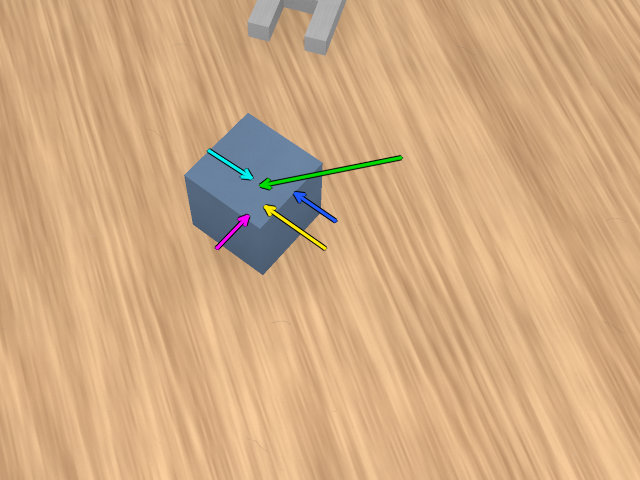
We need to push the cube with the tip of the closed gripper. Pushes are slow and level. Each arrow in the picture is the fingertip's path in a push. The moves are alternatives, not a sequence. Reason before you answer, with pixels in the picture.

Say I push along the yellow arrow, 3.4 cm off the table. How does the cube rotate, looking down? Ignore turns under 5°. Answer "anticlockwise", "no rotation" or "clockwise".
Center of mass: [255, 194]
Path: [324, 248] to [265, 206]
Looking along the push, its line passes 0.6 cm left of the center of mass.
Pushing on the left turns it clockwise.
Answer: clockwise

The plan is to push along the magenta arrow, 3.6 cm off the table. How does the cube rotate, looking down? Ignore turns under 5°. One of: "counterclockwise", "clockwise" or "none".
Center of mass: [255, 194]
Path: [217, 247] to [247, 216]
Looking along the push, its line passes 1.0 cm right of the center of mass.
Pushing on the right turns it counterclockwise.
Answer: counterclockwise
